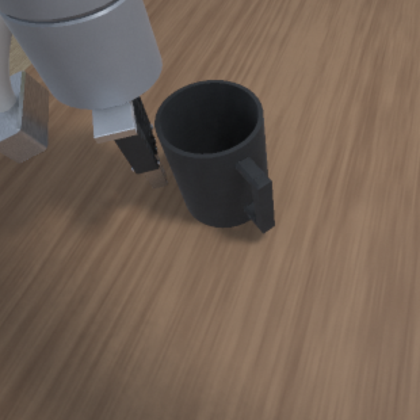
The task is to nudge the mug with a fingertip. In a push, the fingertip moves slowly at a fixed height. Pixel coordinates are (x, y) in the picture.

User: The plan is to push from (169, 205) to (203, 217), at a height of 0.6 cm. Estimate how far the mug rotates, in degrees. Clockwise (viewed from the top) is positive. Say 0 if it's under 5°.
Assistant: -17
